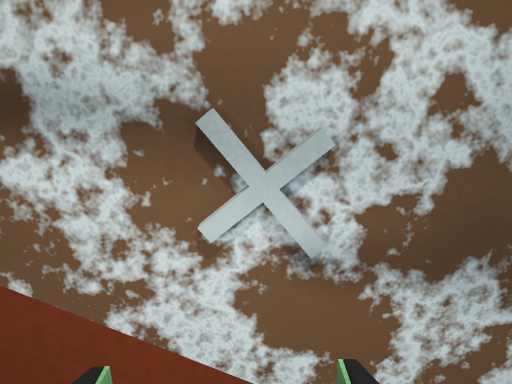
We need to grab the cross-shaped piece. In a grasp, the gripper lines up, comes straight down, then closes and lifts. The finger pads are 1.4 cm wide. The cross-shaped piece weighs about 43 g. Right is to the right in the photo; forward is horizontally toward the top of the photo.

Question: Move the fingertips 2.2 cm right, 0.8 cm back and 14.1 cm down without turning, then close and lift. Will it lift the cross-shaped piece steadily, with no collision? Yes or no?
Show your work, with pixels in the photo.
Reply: Open fingertips: [207, 252] and [320, 248]
Their height above the table: 0.5 cm
Way in: a finger hits the cross-shaped piece at [324, 244].
Answer: No

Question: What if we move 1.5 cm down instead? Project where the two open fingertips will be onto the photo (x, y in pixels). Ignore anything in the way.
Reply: [124, 353] and [328, 347]

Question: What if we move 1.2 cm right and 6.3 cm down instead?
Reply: [174, 296] and [331, 291]

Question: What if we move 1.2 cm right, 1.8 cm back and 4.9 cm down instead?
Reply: [171, 337] and [335, 332]

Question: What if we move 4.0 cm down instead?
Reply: [142, 319] and [318, 314]
